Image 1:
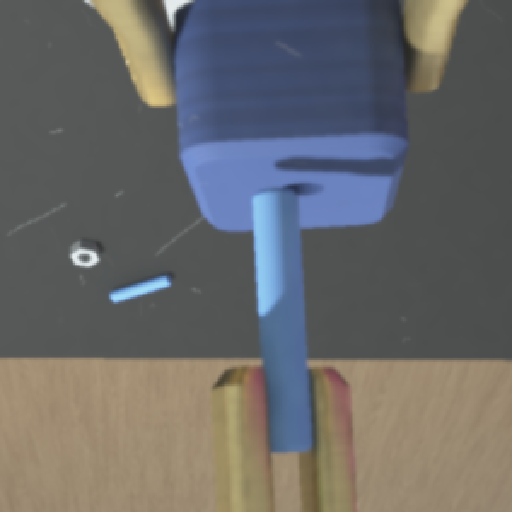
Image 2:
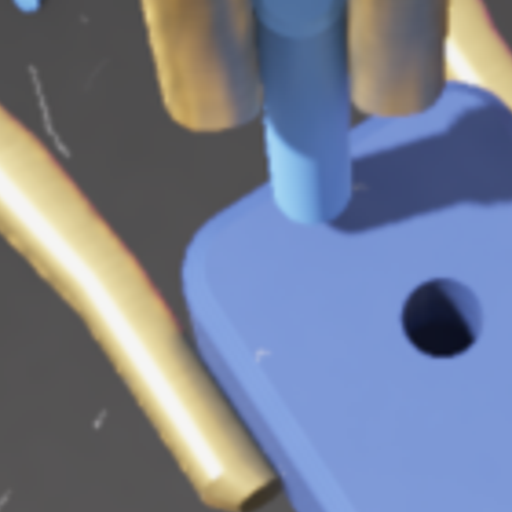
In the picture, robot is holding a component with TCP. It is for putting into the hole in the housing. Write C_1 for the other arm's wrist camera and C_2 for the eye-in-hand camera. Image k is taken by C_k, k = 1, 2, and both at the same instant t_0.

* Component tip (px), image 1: (275,193)
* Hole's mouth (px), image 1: (301,189)
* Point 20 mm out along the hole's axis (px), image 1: (311,365)
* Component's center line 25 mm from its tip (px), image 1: (288,433)
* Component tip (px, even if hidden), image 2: (312,189)
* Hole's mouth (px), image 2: (442,318)
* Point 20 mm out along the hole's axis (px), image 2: (452,199)
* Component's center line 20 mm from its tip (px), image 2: (302,47)
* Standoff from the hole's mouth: 3.1 mm
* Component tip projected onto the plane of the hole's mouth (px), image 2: (314,208)
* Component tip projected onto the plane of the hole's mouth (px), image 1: (273,163)
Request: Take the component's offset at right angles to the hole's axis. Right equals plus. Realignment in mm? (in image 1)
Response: 2.9 mm
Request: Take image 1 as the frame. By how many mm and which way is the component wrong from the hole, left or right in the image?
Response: 2.9 mm left
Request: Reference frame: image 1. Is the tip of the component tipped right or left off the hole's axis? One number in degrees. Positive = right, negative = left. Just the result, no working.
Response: 0
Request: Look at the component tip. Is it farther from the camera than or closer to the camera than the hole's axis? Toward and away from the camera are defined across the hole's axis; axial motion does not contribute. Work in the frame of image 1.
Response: Closer
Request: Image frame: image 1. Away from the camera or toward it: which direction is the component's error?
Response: Toward the camera.
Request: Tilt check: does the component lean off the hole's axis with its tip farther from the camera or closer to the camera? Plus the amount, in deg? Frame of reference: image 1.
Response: 0 degrees
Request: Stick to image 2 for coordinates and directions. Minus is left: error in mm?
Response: -8.0 mm
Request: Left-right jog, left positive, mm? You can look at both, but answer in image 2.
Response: -8.0 mm
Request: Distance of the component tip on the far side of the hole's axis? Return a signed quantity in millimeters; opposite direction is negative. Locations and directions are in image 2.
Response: 7.0
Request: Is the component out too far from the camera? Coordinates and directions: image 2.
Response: Yes
